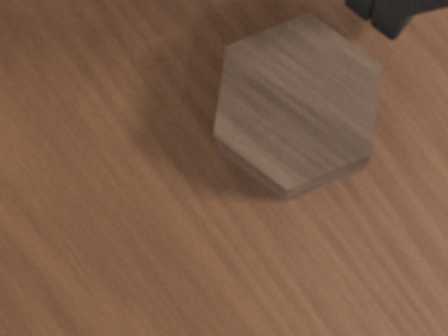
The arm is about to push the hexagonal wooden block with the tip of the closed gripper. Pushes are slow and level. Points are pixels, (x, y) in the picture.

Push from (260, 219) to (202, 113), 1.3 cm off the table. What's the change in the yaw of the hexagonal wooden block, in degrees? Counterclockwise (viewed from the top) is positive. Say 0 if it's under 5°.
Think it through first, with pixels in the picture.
In the picture, it goes mostly up.
The center of mass is at (298, 109).
The push's line passes left of the center of mass.
Pushing up, left of the center of mass, turns it clockwise.
Answer: -17
